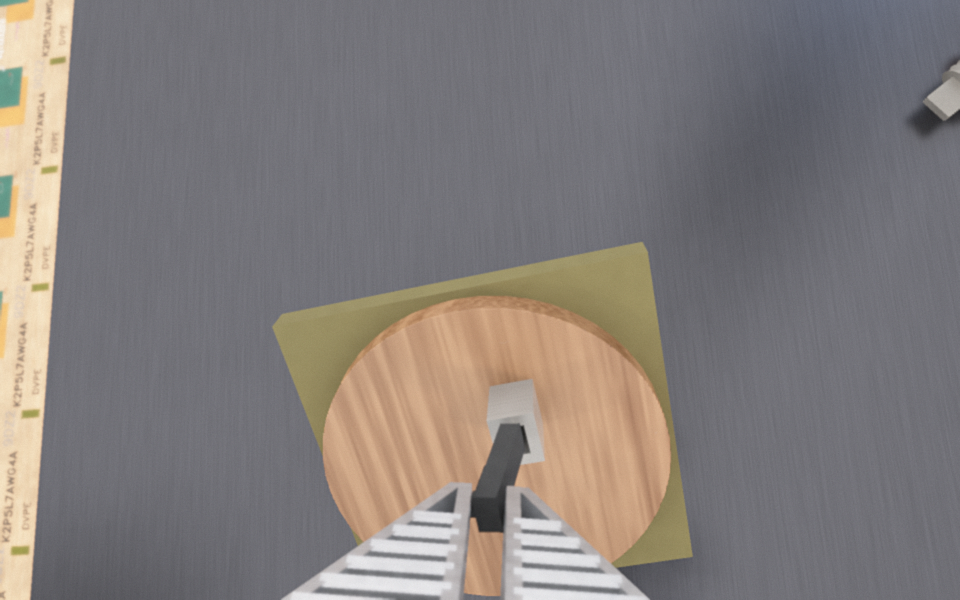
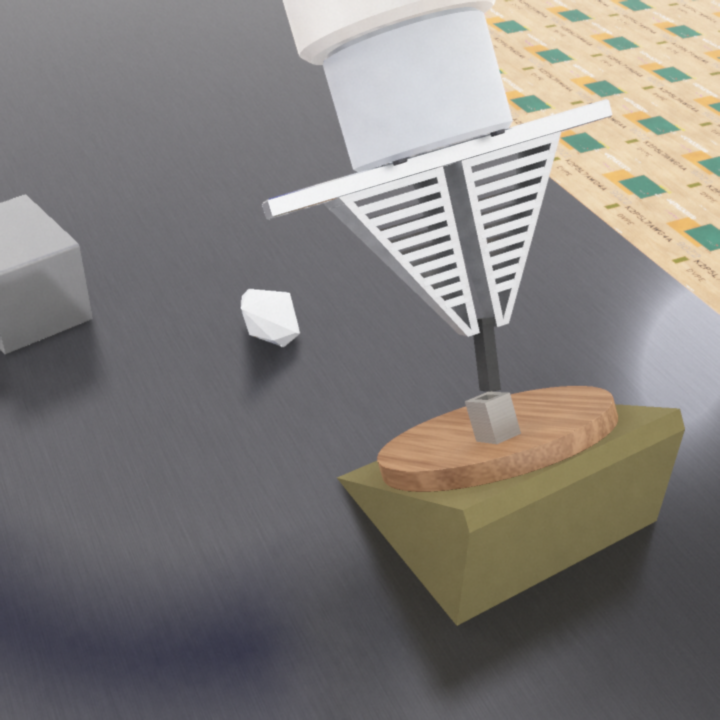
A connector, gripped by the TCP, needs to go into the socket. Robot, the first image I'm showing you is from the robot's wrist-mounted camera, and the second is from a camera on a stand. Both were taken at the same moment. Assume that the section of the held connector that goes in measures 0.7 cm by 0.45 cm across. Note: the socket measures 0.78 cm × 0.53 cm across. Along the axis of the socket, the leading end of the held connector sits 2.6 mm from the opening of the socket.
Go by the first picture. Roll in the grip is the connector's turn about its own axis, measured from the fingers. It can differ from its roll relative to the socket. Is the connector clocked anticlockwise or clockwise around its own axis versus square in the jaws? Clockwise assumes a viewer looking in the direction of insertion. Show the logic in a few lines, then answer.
Across its tip, its midline runs from (503, 435) to (522, 435)
Square in the fingers, that would run from (503, 433) to (522, 437)
So it's rolled about 14° anticlockwise
=> anticlockwise
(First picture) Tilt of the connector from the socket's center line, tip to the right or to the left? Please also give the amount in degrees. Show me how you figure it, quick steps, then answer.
Tip at (512, 435)
20 mm back along its center line: (493, 496)
If it were straight, that would be at (511, 494)
The difference has a component of 18.3 px to the left
At about 5.09 px/mm, that's 18.3 / 5.09 = 3.6 mm
Its tail end leans asin(3.6 / 20) = 10° that way, so its tip points to the right
=> right, 10°
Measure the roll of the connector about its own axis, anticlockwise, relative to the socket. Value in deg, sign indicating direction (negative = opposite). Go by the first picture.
-3
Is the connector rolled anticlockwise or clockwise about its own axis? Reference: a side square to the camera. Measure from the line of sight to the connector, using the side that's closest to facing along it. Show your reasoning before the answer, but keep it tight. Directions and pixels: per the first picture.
Across its tip, its midline runs from (503, 435) to (522, 435)
Square to the camera, that would run from (503, 432) to (522, 439)
So it's rolled about 24° anticlockwise
=> anticlockwise
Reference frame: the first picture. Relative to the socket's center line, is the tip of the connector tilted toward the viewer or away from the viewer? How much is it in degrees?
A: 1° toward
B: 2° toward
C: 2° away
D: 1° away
B
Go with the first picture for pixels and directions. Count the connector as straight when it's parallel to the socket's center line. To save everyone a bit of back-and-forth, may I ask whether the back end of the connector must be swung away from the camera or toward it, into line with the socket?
Toward
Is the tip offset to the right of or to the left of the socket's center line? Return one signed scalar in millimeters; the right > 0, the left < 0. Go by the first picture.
-0.7
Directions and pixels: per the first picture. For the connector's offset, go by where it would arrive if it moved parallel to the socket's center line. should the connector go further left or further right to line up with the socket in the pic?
further right
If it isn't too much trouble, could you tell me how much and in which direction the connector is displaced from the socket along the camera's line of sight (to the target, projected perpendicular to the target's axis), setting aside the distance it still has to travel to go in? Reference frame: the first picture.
3.2 mm toward the camera
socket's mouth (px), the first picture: (516, 441)
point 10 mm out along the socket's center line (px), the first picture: (515, 468)
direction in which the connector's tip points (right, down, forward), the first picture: [0.22, -0.43, 0.88]
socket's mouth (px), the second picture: (487, 397)
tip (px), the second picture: (490, 390)
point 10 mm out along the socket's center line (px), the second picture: (479, 370)
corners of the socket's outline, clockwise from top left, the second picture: (475, 399), (486, 394), (499, 395), (487, 400)
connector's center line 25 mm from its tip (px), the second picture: (482, 319)
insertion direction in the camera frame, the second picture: [0.28, 0.95, 0.15]
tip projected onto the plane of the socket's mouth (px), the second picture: (492, 397)
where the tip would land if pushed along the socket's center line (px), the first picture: (513, 429)
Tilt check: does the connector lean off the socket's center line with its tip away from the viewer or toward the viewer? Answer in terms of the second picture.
toward
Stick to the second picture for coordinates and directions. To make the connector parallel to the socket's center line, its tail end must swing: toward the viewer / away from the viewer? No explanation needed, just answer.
toward
